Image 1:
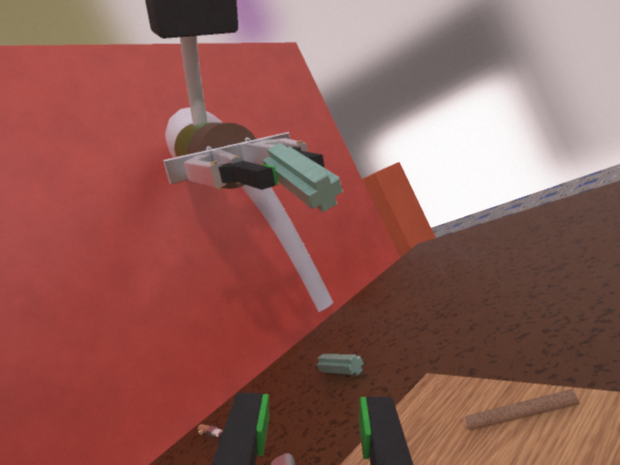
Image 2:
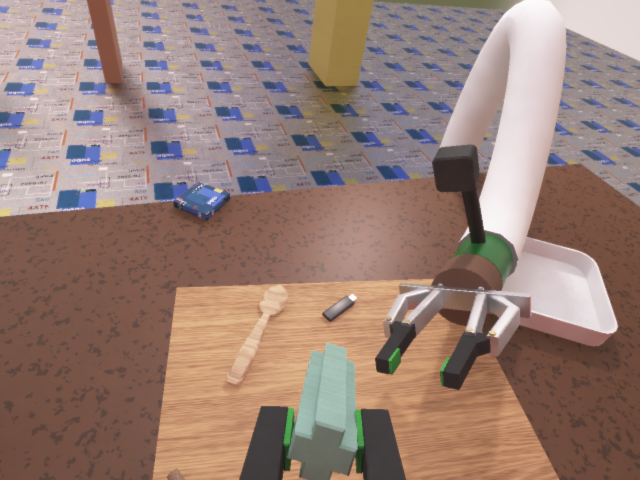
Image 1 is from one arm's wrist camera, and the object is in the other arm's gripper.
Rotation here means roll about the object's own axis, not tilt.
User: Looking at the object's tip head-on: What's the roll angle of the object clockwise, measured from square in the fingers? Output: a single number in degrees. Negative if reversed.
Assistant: -14
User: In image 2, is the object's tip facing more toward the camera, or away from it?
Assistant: Away
